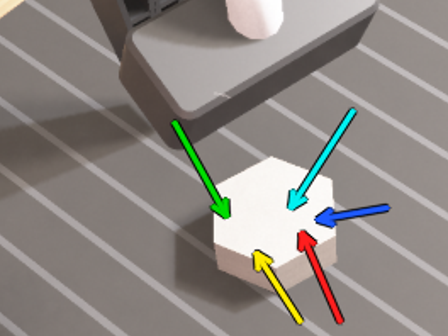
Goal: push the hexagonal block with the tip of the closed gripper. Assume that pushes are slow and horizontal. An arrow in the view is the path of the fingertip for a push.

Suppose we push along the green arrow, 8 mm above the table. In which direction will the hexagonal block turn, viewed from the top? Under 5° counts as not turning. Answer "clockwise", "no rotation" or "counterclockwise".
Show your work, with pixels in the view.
The push goes from [174, 122] to [226, 215].
In the view, it goes mostly down.
The center of mass is at [275, 224].
The push's line passes left of the center of mass.
Pushing down, left of the center of mass, turns it counterclockwise.
Answer: counterclockwise
